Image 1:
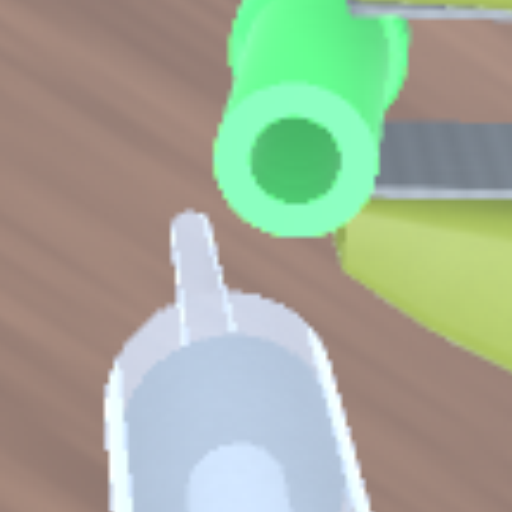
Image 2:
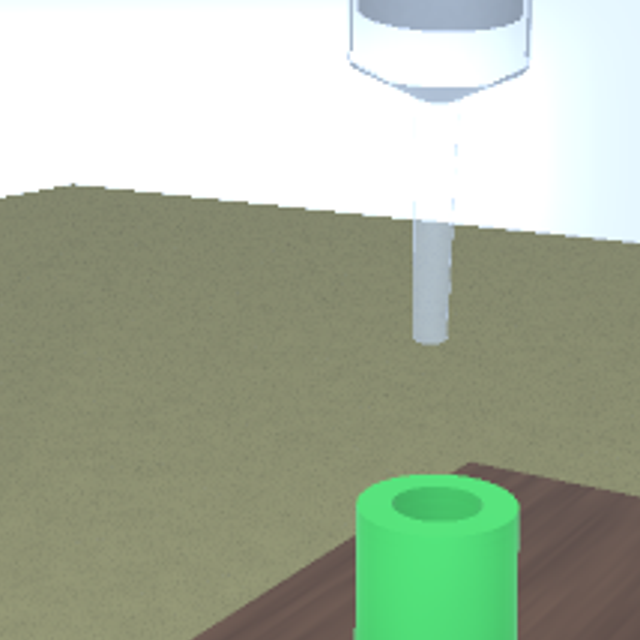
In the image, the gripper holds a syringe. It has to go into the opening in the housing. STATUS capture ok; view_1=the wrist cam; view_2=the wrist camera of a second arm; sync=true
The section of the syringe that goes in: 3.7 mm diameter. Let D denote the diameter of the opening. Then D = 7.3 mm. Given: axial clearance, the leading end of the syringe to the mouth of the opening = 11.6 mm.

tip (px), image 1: (190, 229)
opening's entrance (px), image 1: (295, 160)
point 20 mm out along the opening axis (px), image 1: (269, 282)
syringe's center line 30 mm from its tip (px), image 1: (229, 450)
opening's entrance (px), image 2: (437, 503)
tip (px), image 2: (429, 336)
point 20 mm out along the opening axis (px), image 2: (440, 252)
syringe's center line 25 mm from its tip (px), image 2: (438, 48)
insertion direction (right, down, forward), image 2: [-0.01, 1.00, 0.04]
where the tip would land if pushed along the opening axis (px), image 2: (427, 472)
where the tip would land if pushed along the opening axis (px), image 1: (210, 163)
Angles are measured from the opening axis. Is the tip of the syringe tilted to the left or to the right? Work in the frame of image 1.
The tip is tilted to the left.
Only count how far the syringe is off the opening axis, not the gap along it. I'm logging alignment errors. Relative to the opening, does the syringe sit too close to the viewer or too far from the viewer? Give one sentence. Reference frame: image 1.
It sits too far from the viewer.
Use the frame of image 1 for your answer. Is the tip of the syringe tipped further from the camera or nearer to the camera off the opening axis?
further
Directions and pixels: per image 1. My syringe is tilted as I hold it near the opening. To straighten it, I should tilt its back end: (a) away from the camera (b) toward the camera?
a
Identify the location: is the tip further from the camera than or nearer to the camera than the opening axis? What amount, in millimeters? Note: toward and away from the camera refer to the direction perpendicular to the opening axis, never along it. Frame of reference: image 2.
further, 6.7 mm
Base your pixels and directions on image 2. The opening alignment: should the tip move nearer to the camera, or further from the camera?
nearer
